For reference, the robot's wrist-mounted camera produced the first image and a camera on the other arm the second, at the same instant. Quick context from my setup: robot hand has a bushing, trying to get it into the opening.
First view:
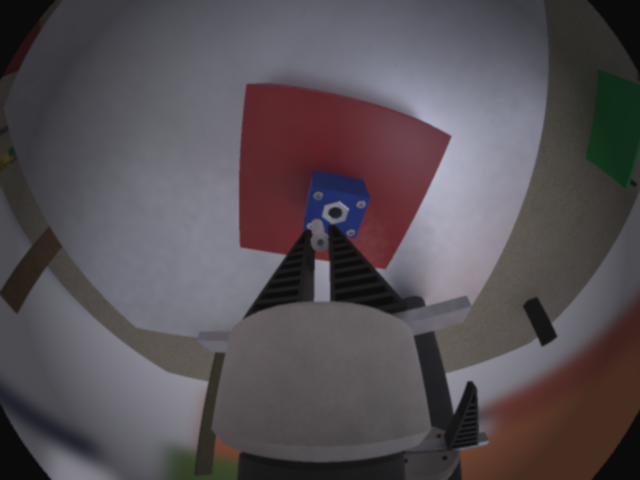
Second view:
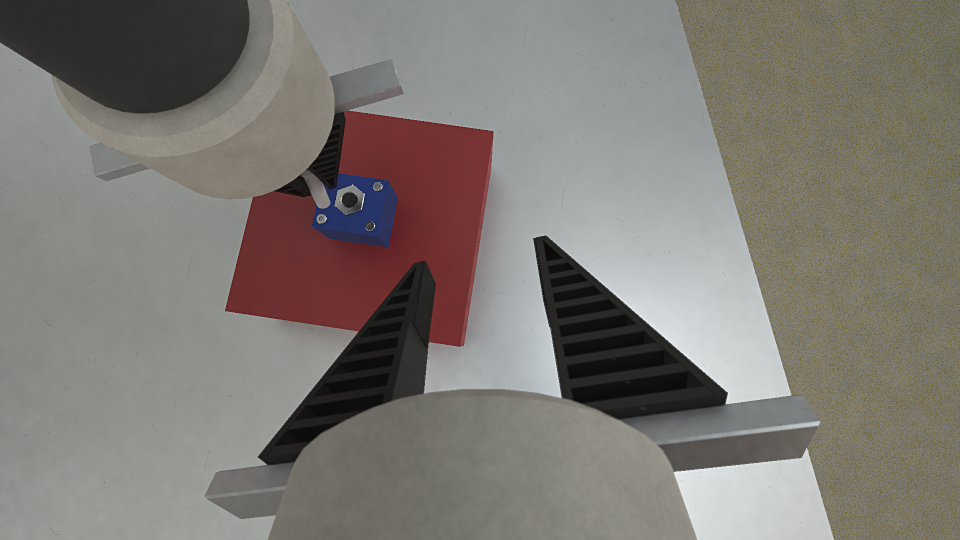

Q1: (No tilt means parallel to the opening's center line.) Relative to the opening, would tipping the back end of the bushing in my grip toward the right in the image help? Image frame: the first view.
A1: No

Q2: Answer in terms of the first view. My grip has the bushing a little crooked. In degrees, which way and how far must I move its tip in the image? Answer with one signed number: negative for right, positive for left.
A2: -6°

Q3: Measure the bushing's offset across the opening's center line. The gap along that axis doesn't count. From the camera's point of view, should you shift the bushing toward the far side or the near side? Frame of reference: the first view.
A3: The near side

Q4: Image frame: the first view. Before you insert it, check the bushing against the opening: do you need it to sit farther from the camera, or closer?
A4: Closer

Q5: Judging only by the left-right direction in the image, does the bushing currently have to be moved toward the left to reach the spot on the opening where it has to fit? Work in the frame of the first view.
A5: No

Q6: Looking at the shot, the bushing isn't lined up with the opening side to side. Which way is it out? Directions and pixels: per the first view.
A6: Left

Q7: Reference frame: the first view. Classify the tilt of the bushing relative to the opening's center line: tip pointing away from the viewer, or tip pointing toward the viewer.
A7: away

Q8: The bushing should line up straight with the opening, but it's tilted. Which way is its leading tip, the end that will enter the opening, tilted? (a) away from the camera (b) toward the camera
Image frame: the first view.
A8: a
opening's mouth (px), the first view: x=335, y=213
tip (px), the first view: x=316, y=224
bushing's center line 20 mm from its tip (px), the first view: x=319, y=235
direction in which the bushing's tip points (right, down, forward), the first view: [-0.09, -0.39, 0.91]
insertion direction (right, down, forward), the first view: [0.00, -0.65, 0.76]
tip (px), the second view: x=323, y=203
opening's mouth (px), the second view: x=349, y=199
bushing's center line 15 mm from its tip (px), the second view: x=316, y=186
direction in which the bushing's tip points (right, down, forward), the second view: [-0.08, 0.44, 0.89]
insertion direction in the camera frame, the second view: [0.00, 0.15, 0.99]
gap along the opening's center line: 7.8 mm
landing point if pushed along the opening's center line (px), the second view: x=328, y=207
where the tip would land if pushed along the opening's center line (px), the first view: x=316, y=218
